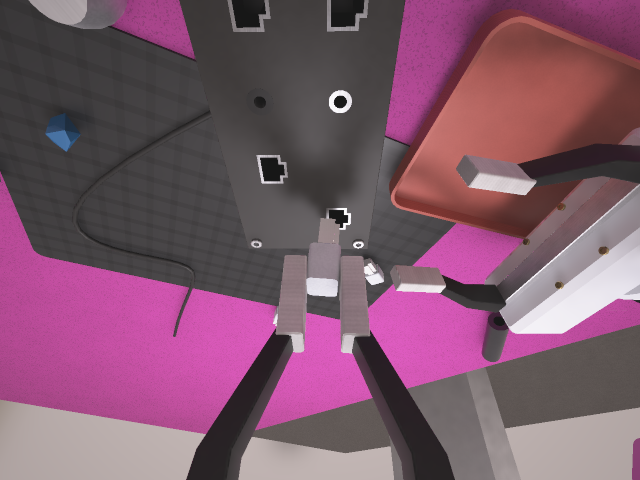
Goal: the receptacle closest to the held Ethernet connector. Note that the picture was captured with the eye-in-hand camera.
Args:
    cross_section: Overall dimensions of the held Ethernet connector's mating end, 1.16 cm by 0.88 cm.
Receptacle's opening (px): [336, 219]
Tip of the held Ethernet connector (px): [327, 226]
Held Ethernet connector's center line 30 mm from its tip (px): [322, 283]
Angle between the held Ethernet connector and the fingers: 6 degrees
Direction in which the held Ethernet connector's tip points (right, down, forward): [0.09, -0.80, 0.60]
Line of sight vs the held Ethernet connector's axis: 51 degrees
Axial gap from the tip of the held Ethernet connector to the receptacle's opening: 7.4 mm
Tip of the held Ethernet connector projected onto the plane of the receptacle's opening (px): [327, 215]
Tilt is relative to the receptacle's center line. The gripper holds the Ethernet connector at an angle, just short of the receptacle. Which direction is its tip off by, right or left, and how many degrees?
Right, 4 degrees
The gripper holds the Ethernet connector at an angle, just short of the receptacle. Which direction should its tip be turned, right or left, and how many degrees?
Left, 4 degrees
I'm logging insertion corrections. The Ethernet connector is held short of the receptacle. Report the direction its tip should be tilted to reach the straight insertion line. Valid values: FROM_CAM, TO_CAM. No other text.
FROM_CAM
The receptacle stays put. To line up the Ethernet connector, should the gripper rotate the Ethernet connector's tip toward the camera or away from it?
Rotate the tip 4° away from the camera.
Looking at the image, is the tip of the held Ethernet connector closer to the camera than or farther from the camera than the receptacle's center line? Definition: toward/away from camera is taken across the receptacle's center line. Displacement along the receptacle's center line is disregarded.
Closer
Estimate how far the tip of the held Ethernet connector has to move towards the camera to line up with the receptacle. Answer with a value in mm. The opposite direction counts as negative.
-2.7
